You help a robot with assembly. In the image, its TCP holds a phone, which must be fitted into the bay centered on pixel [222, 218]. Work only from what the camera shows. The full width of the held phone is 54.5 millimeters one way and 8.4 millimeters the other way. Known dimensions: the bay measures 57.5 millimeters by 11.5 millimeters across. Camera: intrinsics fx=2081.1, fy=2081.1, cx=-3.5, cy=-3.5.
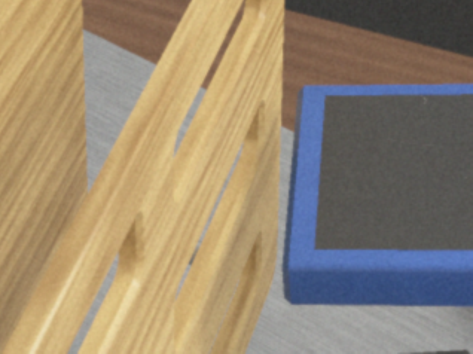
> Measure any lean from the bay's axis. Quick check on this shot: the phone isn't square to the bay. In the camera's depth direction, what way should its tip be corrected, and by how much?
Away from the camera, 5.5°

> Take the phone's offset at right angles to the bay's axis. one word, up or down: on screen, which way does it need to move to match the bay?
down

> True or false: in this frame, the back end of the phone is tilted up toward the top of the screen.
True

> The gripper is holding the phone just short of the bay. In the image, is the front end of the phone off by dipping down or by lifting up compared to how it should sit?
down

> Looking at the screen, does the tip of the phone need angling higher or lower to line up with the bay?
Higher

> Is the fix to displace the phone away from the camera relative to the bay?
No

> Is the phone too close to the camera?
No.

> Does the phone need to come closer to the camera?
Yes.
